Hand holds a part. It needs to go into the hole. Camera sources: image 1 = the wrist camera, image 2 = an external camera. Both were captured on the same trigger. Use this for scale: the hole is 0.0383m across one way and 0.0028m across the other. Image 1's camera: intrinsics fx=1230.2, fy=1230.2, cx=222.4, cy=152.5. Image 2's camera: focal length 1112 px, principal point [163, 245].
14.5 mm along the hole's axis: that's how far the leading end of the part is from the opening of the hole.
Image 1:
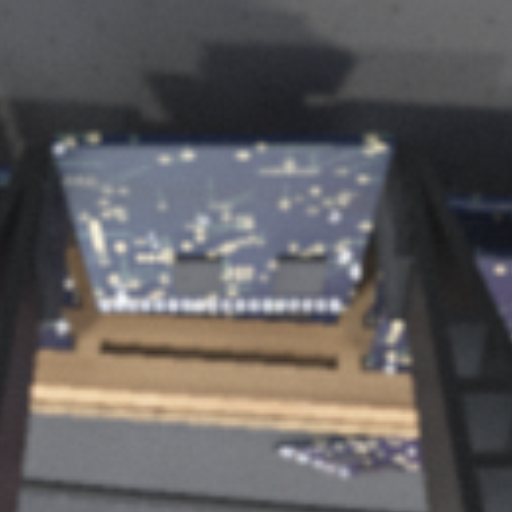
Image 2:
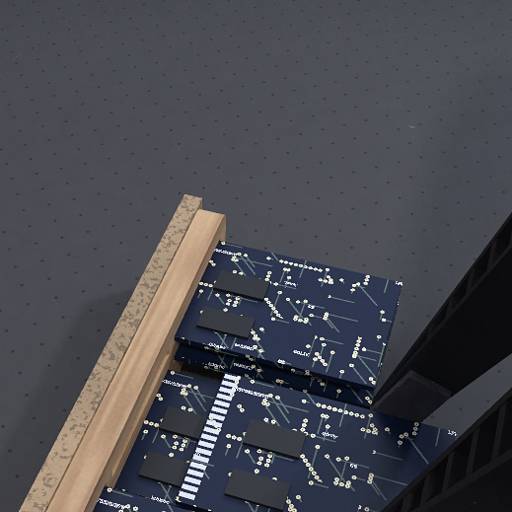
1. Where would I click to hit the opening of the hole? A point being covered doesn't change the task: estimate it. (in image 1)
[218, 353]
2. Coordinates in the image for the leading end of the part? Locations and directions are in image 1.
[222, 305]
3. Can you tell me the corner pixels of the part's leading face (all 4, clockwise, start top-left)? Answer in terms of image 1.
[99, 300], [345, 300], [346, 310], [99, 310]
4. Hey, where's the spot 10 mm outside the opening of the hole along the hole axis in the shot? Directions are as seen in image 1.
[218, 334]
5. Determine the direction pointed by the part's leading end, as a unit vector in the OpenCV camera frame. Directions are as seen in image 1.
[0.00, 0.44, 0.90]
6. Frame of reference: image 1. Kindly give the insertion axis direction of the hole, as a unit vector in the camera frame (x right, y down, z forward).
[0.00, 0.44, 0.90]
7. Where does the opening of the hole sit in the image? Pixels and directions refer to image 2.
[142, 408]
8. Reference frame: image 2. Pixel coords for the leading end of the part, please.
[200, 435]
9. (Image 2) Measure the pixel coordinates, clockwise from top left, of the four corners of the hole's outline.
[169, 346], [169, 354], [112, 476], [112, 469]
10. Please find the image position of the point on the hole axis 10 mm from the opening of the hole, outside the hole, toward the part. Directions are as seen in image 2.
[183, 419]
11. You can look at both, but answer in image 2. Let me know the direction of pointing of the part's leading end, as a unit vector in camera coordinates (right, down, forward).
[-0.94, -0.22, 0.25]
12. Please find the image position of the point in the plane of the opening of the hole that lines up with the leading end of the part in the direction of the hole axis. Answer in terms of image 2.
[141, 418]
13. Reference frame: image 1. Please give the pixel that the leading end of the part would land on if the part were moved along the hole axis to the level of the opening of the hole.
[222, 335]
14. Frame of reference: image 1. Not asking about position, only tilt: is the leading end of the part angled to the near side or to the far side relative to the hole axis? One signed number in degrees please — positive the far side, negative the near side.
0
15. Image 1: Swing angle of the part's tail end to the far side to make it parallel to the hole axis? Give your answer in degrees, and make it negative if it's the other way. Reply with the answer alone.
0
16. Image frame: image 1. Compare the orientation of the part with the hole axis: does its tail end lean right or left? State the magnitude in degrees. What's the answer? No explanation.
0°
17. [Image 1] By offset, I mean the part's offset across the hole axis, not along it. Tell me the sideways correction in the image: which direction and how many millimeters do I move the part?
Left, 1 mm
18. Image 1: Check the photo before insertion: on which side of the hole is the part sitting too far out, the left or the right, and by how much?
The right, 1 mm
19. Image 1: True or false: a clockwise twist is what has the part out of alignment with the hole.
False
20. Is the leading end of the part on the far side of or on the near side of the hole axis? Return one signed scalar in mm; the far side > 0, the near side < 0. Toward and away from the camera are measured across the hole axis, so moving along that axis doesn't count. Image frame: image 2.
2
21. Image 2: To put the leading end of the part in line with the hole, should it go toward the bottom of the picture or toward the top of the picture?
up
